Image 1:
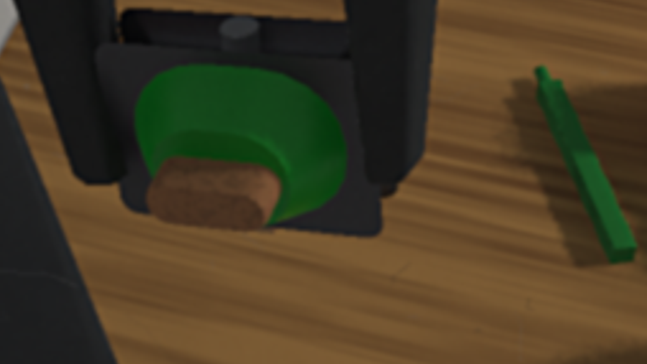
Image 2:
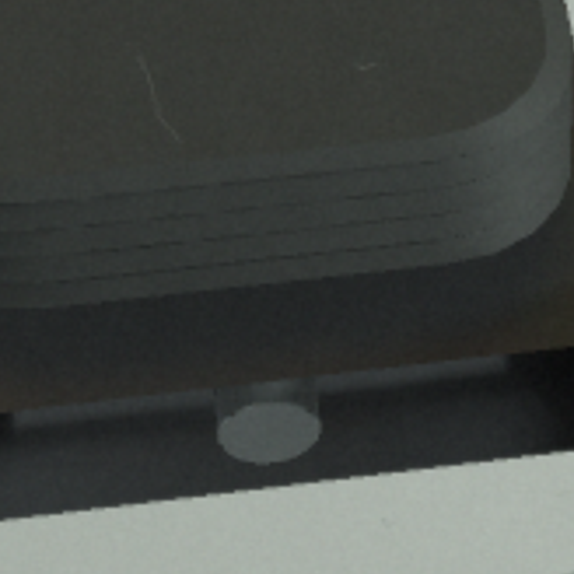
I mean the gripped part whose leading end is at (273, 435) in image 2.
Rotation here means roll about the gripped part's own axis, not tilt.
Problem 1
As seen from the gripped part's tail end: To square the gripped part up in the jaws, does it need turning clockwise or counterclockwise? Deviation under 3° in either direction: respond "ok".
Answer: Clockwise
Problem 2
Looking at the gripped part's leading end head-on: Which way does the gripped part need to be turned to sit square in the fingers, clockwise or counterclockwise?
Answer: Counterclockwise
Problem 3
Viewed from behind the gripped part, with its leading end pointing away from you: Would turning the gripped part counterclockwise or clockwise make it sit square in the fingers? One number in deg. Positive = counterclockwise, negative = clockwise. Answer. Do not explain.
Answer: -7
